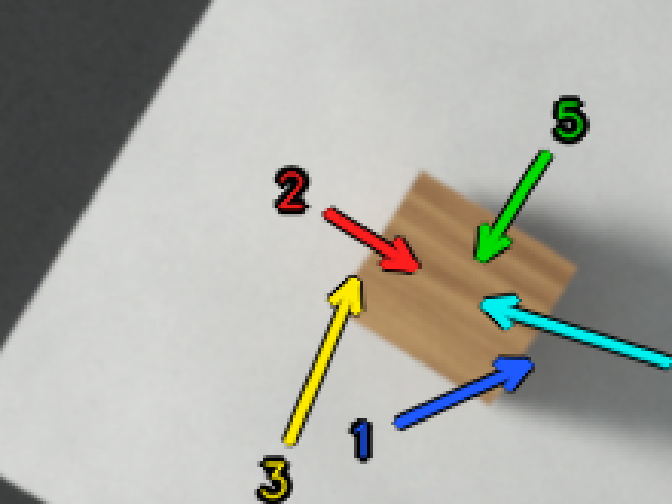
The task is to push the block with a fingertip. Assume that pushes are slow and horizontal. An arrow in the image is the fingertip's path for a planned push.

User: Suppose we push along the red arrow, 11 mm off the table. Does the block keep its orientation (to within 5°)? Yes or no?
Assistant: Yes
